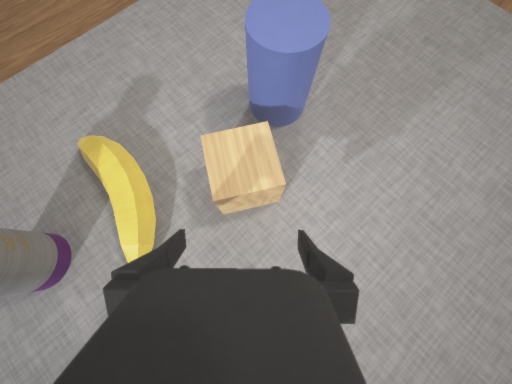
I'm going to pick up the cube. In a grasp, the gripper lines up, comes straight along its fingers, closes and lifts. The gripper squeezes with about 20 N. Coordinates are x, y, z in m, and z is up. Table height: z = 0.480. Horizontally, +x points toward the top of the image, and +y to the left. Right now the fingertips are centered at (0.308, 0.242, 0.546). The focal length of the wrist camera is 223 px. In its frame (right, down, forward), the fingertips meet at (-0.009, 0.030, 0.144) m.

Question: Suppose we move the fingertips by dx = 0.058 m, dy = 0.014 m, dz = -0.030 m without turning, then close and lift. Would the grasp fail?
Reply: Yes.

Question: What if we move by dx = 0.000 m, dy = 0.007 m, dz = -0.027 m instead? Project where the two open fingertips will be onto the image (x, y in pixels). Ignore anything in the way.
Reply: (188, 240) and (282, 241)

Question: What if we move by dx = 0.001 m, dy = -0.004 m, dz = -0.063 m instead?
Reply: (211, 241) and (290, 241)
